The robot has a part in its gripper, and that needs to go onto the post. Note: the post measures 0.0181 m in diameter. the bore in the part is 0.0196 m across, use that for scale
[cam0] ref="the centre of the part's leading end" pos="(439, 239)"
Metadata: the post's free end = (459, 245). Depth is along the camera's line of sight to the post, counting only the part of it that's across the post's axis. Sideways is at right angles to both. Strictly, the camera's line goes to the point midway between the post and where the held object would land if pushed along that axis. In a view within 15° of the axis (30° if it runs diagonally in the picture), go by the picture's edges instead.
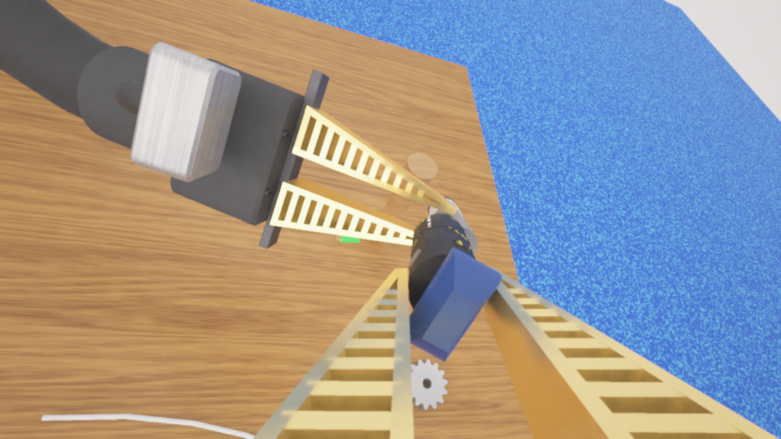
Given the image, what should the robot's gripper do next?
Swing the part's back end 3° to the right and 2° further from the camera, pivoting on its leading end. Move the part 8.4 mm to the right and 7.4 mm further from the camera. Then slide it straight on.
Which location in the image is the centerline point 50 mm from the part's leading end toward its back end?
(444, 278)
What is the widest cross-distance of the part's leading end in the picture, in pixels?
53 px
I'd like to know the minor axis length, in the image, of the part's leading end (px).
50 px
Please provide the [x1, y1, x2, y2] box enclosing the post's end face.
[441, 227, 477, 261]
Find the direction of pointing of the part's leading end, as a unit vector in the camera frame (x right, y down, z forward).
[0.10, -0.23, 0.97]
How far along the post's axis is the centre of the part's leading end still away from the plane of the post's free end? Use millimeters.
1.0 mm
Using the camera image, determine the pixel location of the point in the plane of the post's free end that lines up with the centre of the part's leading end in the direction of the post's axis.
(438, 238)
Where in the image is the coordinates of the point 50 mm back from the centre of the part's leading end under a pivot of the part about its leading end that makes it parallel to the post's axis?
(453, 281)
